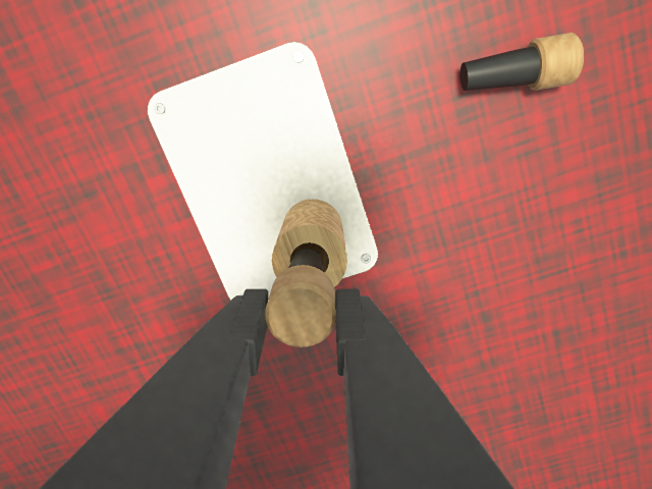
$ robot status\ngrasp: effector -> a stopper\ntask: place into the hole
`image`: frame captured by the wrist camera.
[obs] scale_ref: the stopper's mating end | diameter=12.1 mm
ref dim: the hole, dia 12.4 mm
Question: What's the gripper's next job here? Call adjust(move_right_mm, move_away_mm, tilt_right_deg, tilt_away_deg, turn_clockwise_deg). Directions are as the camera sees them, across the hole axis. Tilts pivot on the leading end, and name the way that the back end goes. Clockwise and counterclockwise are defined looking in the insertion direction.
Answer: adjust(0.8, -0.6, 0, 0, 0)
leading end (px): [306, 263]
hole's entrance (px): [309, 261]
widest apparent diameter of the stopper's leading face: 30 px
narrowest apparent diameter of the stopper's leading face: 28 px
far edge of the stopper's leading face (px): [305, 276]
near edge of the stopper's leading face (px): [308, 249]
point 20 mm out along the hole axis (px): [307, 285]
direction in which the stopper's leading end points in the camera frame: [0.00, -0.30, 0.95]
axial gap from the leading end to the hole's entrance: 0.1 mm
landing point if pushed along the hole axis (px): [306, 262]
